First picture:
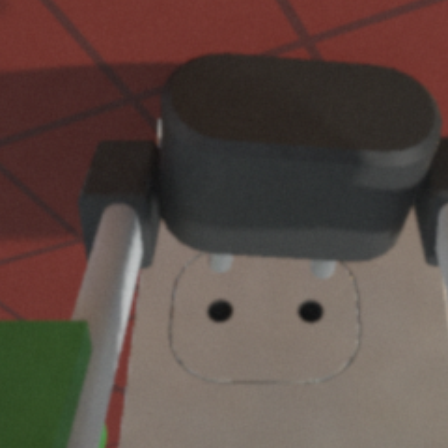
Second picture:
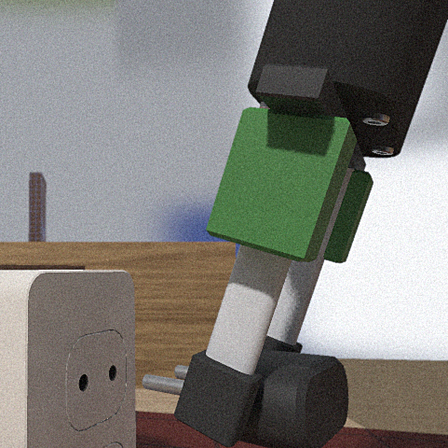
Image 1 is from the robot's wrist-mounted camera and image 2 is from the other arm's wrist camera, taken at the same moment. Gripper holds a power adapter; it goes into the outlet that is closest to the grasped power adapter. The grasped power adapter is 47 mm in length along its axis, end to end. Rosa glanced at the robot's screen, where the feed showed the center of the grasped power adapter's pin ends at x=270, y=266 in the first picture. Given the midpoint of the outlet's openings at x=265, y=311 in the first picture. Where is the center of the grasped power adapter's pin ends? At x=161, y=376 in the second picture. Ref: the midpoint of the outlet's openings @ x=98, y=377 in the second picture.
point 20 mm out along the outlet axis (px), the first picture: x=264, y=259
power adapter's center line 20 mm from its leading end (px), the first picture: x=283, y=206
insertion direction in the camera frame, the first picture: [-0.01, 0.67, 0.75]
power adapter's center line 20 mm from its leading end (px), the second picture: x=222, y=386
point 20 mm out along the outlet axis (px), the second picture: x=150, y=387
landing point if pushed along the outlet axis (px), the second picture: x=96, y=365
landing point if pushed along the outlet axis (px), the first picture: x=270, y=330
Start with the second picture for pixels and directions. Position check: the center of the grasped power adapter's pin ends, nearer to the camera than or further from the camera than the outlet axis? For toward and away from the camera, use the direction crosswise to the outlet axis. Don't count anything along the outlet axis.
nearer
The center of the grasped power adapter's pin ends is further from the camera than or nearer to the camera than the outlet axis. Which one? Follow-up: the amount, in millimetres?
nearer, 2 mm
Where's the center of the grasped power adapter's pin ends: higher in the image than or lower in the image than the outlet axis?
higher
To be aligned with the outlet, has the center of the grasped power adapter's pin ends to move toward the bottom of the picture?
yes
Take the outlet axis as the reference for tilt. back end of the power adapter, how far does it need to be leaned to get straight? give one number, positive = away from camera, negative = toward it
+6°
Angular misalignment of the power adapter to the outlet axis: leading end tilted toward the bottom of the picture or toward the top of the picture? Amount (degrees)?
0°
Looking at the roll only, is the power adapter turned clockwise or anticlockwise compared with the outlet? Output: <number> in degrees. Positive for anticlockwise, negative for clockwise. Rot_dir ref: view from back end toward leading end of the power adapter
0
